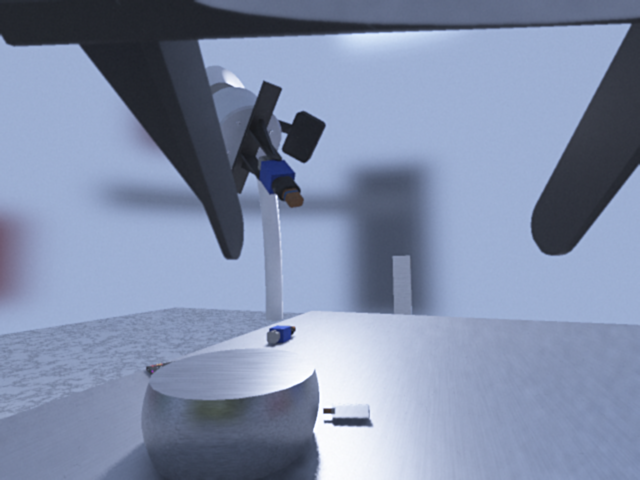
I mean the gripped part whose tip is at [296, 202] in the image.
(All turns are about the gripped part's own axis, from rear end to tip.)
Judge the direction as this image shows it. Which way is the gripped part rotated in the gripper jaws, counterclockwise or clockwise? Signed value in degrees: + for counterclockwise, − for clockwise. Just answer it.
16
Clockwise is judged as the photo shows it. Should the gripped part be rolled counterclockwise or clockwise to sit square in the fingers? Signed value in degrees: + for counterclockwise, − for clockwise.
-16
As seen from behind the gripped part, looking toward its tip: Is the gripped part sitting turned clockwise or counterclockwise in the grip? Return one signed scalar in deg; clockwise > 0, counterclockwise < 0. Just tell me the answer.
16
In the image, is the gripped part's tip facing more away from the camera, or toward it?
Toward
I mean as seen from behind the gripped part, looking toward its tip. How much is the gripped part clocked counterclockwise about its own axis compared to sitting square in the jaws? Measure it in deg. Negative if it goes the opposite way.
-16
